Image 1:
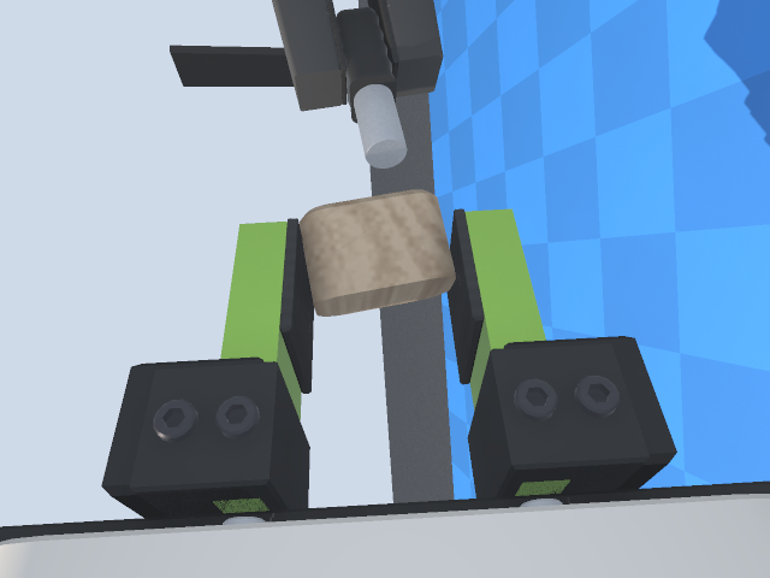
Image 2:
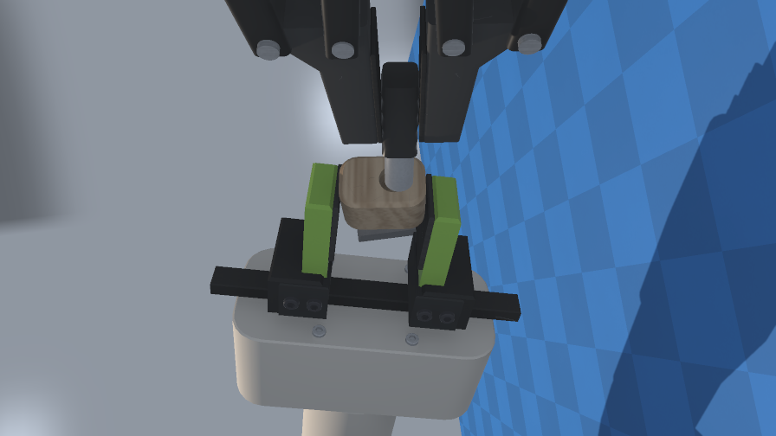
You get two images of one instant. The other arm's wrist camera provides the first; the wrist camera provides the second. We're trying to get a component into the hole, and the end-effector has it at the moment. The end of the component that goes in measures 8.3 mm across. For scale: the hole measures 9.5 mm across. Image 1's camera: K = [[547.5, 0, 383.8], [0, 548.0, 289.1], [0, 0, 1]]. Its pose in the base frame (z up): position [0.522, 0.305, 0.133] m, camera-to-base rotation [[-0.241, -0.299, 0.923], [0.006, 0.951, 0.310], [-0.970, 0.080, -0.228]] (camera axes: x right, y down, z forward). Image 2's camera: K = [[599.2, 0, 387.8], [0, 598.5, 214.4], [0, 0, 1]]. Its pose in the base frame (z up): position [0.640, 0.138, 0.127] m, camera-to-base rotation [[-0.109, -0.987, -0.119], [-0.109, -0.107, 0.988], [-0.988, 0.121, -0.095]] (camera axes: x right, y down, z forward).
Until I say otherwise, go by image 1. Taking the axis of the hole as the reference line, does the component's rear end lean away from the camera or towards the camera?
Away
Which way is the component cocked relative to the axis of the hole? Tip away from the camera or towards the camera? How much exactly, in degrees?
16° towards
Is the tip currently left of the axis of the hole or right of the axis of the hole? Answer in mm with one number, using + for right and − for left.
2.5
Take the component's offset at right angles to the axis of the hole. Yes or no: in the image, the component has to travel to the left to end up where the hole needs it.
Yes
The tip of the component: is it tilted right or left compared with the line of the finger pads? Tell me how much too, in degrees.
1° left
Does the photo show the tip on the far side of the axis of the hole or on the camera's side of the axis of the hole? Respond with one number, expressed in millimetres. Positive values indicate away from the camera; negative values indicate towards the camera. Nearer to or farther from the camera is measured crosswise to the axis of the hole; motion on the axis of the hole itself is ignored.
-5.6
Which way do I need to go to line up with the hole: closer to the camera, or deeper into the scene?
Deeper into the scene.
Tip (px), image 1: (386, 154)
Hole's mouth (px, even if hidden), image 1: (385, 209)
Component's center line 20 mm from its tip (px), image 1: (369, 84)
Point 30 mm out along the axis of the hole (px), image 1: (357, 79)
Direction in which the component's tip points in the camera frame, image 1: [0.18, 0.86, -0.48]
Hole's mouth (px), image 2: (394, 178)
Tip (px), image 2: (398, 181)
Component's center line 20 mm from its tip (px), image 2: (399, 129)
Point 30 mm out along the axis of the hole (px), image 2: (391, 124)
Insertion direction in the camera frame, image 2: [0.04, 0.43, 0.90]
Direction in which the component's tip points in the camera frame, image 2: [0.00, 0.66, 0.75]
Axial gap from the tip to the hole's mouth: 8.8 mm
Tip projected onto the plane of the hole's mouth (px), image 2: (399, 195)
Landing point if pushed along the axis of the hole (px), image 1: (395, 196)
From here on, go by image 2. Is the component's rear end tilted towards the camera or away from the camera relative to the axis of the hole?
Away
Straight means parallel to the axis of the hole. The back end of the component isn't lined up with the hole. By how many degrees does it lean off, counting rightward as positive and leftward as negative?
+2°
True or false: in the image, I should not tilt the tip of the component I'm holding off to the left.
True
